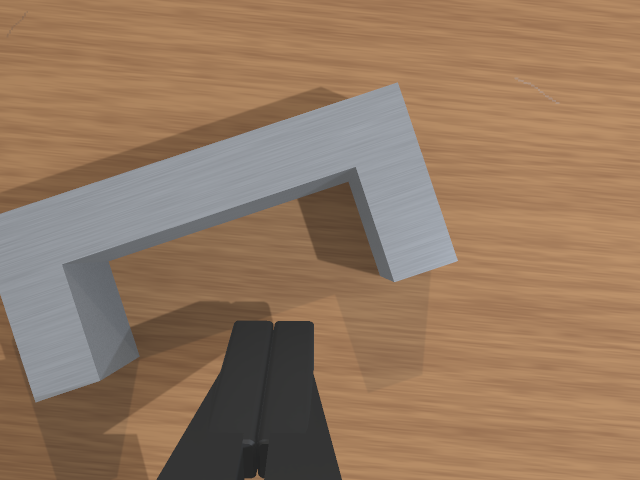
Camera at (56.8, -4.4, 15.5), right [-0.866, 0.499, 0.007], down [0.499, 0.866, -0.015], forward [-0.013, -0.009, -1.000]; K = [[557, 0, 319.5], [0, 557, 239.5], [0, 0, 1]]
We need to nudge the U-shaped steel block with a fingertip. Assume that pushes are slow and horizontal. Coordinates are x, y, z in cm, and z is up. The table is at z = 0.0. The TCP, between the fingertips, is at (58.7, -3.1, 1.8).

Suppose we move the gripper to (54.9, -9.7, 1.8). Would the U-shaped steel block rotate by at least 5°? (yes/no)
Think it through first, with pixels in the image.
The push goes from (274, 335) to (274, 24).
In the image, it goes mostly up.
The center of mass is at (219, 218).
The push's line passes right of the center of mass.
Pushing up, right of the center of mass, turns it counterclockwise.
Answer: yes
